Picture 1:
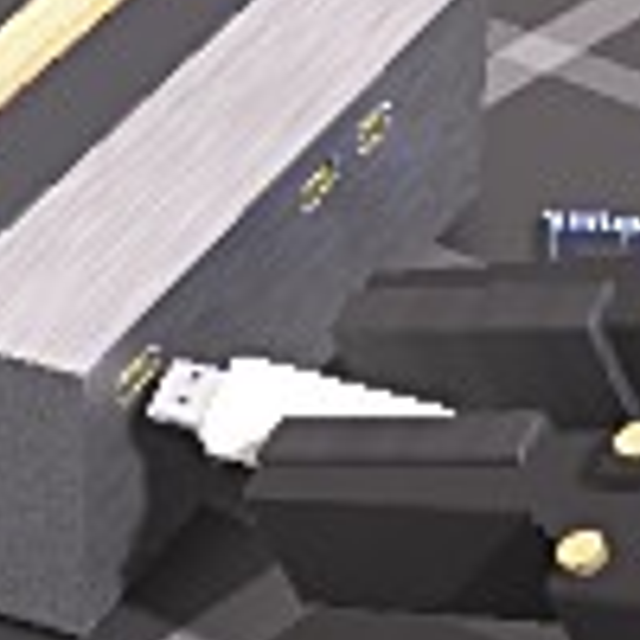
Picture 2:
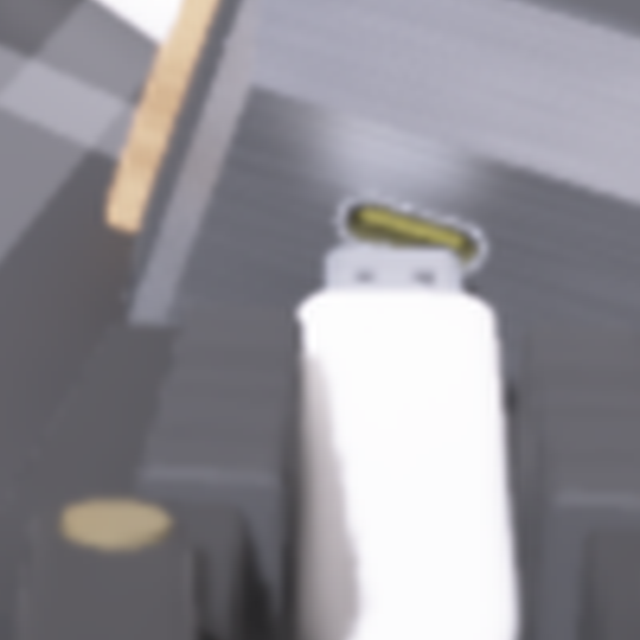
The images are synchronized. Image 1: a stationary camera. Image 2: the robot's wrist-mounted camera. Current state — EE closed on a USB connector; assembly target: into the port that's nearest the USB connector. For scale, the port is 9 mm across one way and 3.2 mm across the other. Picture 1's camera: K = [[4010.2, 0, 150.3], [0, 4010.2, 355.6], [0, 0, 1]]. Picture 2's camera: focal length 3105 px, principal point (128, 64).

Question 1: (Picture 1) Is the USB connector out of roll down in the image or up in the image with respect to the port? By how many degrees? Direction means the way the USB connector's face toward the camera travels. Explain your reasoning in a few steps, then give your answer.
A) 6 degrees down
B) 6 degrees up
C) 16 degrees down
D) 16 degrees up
Across its leading end, its midline runs from (147, 415) to (176, 362)
Matched to the port, that would run from (147, 407) to (176, 370)
So it's rolled about 16° down in the image
Final answer: C
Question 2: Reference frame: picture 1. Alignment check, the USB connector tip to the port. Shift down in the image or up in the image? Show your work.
Leading end at (162, 388), port at (137, 375)
Gap along the axis ≈ 3.6 mm
Pushed straight in, it lands at (132, 380)
Its miss has a component of 6.6 px down in the image
Scale that way ≈ 9.15 px/mm
Offset = 6.6 / 9.15 = 0.7 mm
Final answer: Up
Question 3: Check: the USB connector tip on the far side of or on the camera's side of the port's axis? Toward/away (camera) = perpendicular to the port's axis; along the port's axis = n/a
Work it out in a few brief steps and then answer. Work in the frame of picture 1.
Picture 1: leading end at (162, 388), port at (137, 375)
Picture 2: leading end at (392, 261), port at (411, 234)
Let g be the gap along the axis, d the offset away from picture 1's camera, and s the offset downward in picture 1
s ≈ 0.7 mm
In picture 1 it looks 3.0 mm out along the axis: 0.93 g + 0.38 d = 3.0
In picture 2 it looks -1.1 mm across the axis (right is positive): 0.62 d - 0.79 s = -1.1
Solving: g = 3.6 mm, d = -0.9 mm
Final answer: Camera's side
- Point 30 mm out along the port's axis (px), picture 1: (389, 441)
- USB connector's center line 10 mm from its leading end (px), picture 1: (247, 410)
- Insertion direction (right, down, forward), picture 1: [-0.90, -0.23, 0.38]
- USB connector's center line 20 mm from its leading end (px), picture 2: (400, 467)
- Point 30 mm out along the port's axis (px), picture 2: (402, 526)
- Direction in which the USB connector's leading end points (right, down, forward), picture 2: [0.05, -0.53, 0.84]
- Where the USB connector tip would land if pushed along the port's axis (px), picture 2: (393, 230)
